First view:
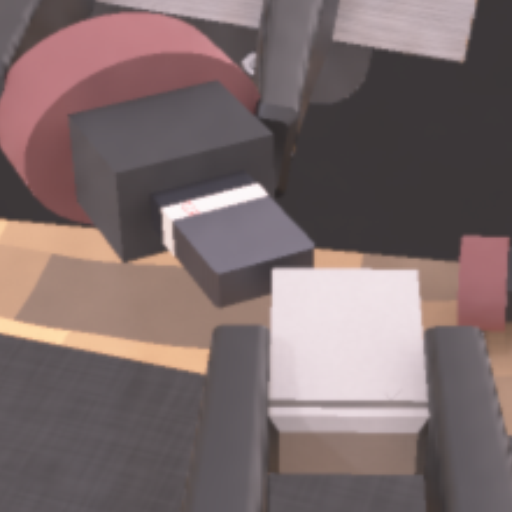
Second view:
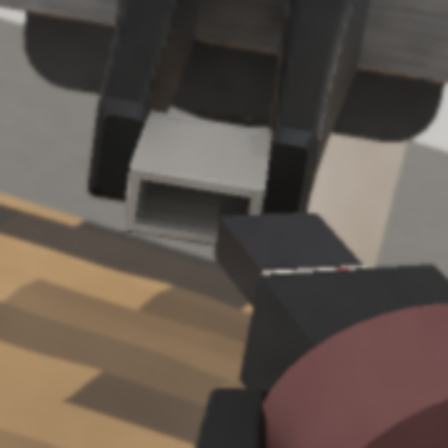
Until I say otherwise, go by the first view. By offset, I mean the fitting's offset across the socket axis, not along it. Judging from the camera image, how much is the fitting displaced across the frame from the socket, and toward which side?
8.5 mm toward the left

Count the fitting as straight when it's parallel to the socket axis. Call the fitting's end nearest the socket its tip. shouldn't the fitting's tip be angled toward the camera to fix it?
no

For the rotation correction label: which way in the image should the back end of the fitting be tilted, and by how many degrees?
Right, 27°
